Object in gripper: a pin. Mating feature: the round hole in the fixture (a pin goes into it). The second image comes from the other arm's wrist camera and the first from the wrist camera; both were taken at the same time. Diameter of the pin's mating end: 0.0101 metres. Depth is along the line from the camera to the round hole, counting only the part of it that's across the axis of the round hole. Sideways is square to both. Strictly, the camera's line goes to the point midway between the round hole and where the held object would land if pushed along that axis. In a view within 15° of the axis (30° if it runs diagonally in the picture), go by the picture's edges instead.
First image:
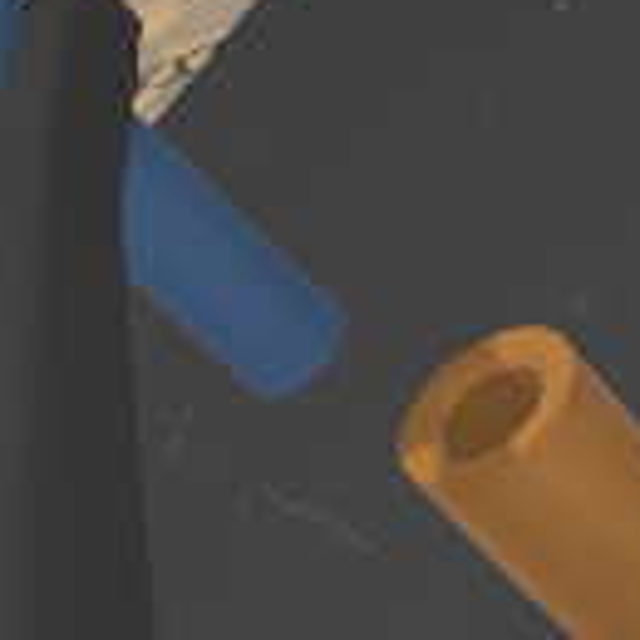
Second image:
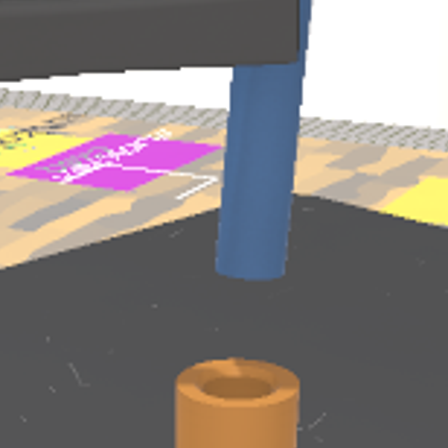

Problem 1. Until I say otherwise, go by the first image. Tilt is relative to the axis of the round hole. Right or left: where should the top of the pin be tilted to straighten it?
right
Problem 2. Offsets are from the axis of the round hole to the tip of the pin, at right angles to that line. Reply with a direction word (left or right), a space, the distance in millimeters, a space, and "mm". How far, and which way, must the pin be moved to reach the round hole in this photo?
right 8.5 mm
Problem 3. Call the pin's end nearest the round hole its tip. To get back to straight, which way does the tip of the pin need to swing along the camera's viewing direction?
Away from the camera
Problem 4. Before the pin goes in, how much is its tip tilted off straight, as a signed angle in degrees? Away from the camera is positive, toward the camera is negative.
-4.7°
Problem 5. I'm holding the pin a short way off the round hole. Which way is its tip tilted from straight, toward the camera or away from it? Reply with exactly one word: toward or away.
toward
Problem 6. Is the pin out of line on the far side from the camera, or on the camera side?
On the far side from the camera, 4.2 mm.
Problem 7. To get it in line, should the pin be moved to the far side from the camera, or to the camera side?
To the camera side, 4.2 mm.
